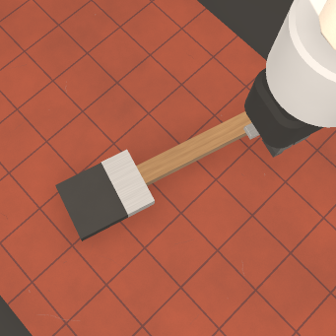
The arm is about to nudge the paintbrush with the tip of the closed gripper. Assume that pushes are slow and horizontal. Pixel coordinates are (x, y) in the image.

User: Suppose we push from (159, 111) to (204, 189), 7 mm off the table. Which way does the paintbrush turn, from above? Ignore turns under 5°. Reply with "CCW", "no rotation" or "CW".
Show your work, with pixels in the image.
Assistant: In the image, it goes mostly down.
The center of mass is at (145, 174).
The push's line passes right of the center of mass.
Pushing down, right of the center of mass, turns it clockwise.
Answer: CW
